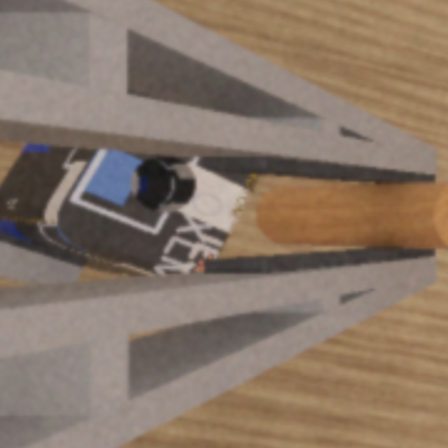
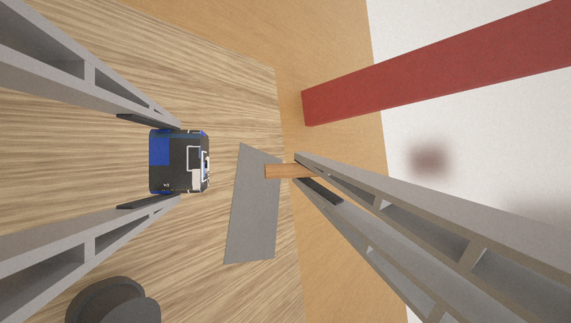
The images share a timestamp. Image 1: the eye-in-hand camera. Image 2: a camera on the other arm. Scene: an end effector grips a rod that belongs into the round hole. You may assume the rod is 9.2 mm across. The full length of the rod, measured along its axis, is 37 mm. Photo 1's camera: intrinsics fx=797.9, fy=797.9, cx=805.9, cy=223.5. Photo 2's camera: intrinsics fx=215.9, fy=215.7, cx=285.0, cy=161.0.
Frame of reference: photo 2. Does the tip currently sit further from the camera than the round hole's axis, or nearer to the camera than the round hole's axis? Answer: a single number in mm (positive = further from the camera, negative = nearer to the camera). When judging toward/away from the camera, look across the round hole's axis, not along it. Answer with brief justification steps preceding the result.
Photo 2: tip at (265, 171), round hole at (206, 165)
Photo 1: tip at (287, 215), round hole at (164, 184)
Let g be the gap along the axis, d the offset away from photo 2's camera, and s the offset downward in photo 2
s ≈ 3.7 mm
In photo 2 it looks 32.9 mm out along the axis: 0.99 g + 0.14 d = 32.9
In photo 1 it looks 14.7 mm out along the axis: 0.44 g + 0.8 d - 0.41 s = 14.7
Solving: g = 32.9 mm, d = 2.2 mm
So: 2.2
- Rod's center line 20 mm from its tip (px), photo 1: (375, 215)
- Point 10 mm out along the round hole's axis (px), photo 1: (199, 185)
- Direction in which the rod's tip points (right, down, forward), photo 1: [-0.91, -0.01, 0.42]
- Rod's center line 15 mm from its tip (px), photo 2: (289, 170)
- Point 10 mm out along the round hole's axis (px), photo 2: (224, 165)
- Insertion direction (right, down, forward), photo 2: [-0.98, 0.00, -0.21]
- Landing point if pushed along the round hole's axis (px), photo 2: (206, 172)
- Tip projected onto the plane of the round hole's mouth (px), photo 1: (165, 208)
